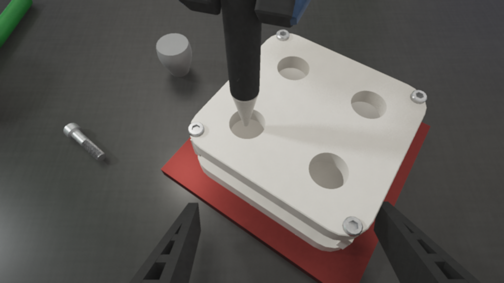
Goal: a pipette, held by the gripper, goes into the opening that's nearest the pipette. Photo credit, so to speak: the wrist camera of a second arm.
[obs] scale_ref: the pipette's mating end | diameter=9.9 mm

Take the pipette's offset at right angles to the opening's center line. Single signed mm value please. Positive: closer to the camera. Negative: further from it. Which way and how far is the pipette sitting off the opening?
1.7
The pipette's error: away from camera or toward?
Toward the camera.
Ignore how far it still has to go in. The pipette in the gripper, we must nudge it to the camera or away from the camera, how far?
Away from the camera, 1.7 mm.
